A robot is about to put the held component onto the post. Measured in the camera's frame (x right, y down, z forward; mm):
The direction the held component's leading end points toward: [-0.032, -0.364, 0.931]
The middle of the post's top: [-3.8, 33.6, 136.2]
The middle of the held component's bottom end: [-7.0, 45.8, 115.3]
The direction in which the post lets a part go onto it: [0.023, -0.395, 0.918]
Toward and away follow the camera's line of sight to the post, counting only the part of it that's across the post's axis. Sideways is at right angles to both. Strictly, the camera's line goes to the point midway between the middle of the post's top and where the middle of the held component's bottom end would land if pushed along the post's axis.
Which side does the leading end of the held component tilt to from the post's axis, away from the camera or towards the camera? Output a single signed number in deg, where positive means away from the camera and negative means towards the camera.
2.2
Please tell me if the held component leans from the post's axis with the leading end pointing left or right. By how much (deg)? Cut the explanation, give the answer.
3.0° left
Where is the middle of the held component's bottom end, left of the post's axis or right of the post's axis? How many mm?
2.4 mm left
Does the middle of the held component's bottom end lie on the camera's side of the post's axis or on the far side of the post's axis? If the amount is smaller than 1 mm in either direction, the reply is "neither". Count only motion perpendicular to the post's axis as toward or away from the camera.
far side
